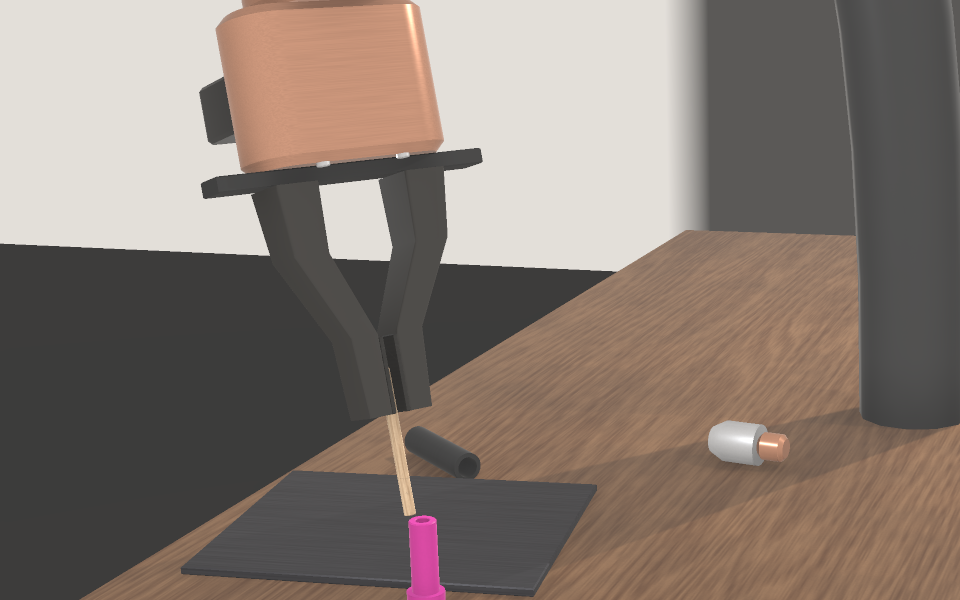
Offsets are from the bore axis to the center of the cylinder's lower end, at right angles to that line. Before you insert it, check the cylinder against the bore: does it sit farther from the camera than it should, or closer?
Farther
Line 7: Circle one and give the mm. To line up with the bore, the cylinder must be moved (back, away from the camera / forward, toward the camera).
Forward, toward the camera, 4.3 mm
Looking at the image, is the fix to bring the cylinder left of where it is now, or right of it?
The fix is to bring it right.
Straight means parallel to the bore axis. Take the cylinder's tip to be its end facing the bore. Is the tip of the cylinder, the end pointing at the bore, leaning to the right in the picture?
Yes
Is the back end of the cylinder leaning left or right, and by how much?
Left, 7°
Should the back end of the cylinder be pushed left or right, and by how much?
Right, 7°
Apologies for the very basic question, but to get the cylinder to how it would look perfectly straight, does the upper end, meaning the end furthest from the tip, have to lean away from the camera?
No
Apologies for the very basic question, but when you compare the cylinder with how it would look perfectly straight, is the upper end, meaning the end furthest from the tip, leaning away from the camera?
Yes
